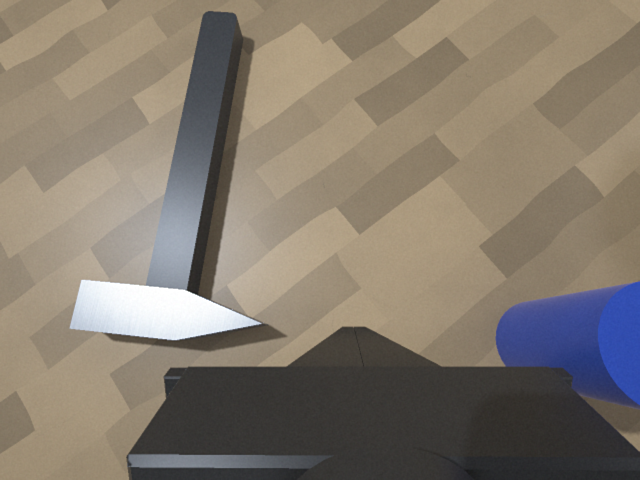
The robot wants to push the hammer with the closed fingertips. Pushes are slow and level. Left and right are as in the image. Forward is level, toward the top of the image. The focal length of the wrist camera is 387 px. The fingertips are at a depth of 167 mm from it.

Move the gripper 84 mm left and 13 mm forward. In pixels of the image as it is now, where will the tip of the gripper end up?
[164, 302]

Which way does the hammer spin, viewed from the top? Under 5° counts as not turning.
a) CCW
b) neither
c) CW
c

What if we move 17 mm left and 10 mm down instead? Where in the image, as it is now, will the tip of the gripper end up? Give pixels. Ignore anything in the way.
[315, 332]

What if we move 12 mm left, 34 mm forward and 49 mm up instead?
[323, 227]
